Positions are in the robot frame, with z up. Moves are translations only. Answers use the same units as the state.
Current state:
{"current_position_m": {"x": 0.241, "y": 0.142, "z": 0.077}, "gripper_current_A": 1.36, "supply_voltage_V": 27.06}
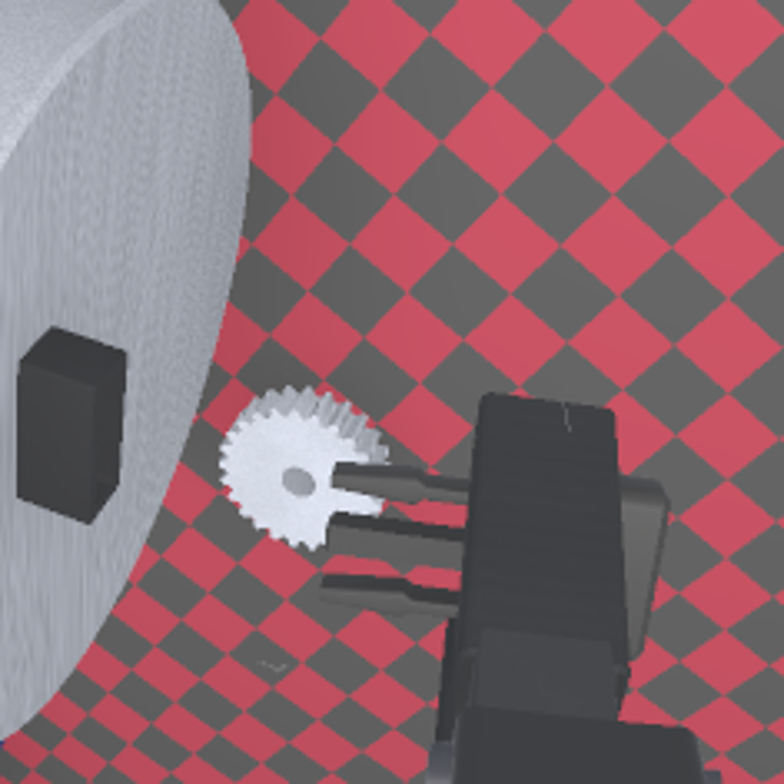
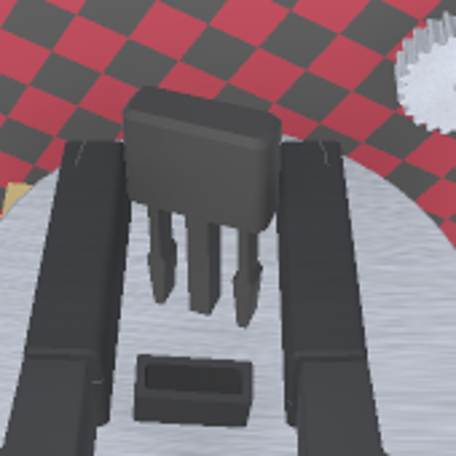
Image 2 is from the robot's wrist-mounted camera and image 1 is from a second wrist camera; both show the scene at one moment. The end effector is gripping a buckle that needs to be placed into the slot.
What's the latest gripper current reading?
1.36 A
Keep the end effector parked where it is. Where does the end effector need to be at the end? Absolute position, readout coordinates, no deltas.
{"x": 0.241, "y": 0.142, "z": 0.077}
